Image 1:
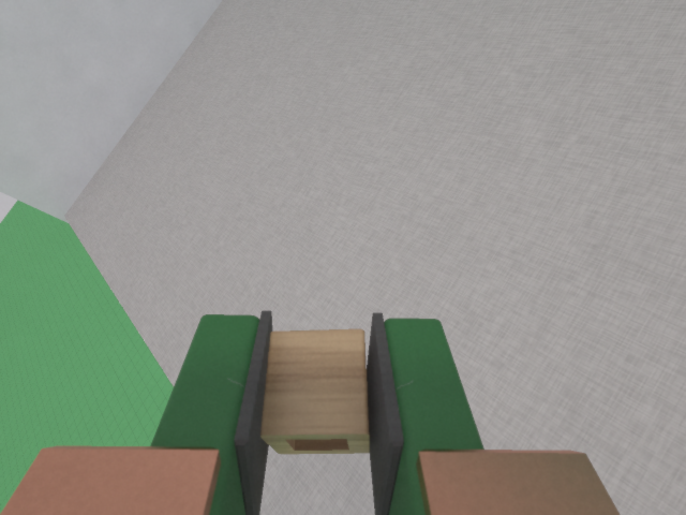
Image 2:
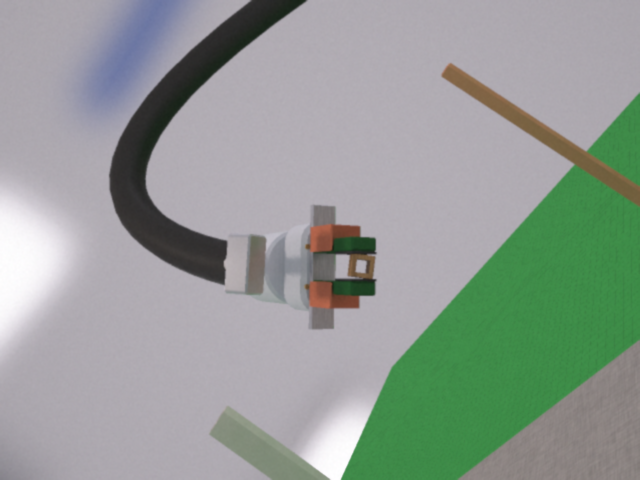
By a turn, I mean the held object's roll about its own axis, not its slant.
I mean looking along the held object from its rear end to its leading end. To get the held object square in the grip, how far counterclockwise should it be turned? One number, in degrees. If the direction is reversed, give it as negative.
-6

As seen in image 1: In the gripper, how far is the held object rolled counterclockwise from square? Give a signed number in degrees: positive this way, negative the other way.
6

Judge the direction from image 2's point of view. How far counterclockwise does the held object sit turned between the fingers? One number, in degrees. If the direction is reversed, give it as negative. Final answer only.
-6

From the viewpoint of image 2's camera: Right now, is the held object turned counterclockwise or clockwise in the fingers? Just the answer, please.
clockwise
